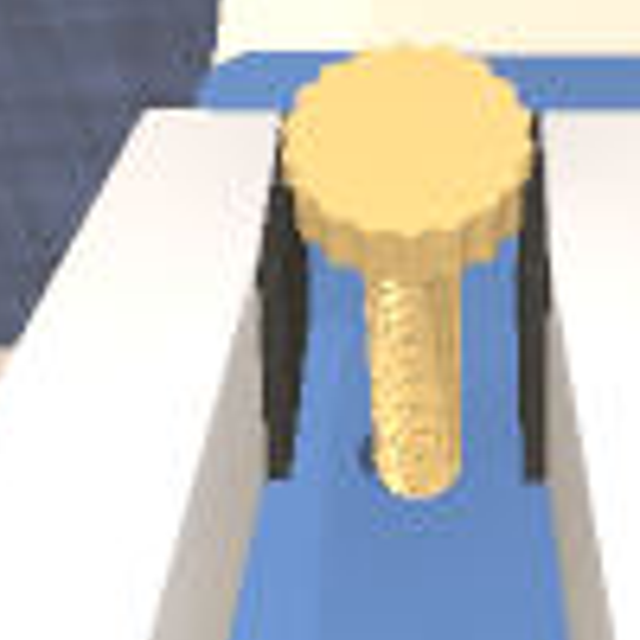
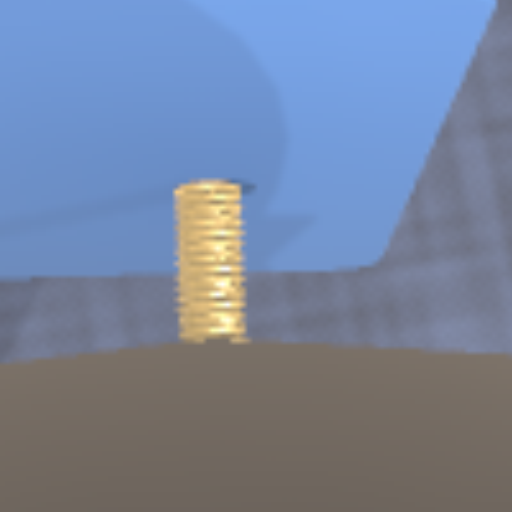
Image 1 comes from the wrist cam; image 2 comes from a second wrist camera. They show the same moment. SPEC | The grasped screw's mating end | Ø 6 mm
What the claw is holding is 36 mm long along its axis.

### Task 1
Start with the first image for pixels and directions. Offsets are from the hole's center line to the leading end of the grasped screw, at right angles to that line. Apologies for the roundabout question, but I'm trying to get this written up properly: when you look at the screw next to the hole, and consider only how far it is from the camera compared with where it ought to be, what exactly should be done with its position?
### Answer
Move it farther from the camera

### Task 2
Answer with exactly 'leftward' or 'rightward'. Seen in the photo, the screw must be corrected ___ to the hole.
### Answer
leftward
